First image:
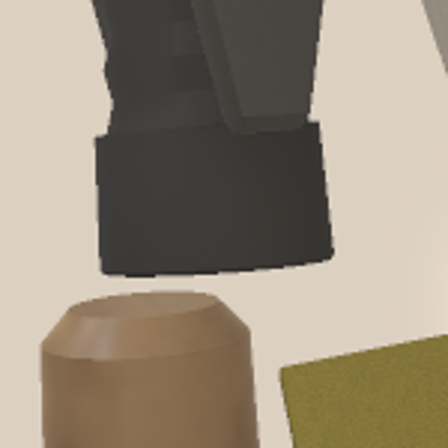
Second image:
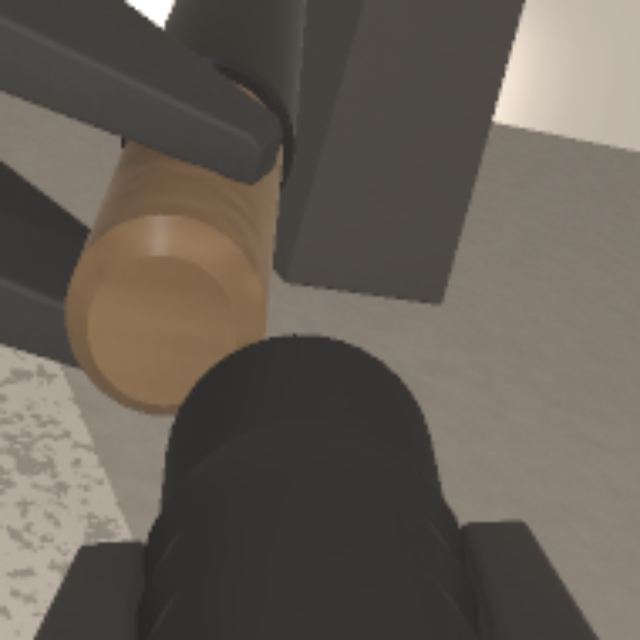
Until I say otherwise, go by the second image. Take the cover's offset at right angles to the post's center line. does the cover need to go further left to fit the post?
yes

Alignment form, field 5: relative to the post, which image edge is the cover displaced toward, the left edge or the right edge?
Right edge

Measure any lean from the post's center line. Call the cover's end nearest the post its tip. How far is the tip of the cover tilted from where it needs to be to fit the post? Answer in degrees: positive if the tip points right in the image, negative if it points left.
-3°

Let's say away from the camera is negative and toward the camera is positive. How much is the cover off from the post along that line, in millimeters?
-7.5 mm

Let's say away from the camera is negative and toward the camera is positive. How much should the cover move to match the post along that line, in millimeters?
+7.5 mm

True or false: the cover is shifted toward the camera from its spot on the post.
False
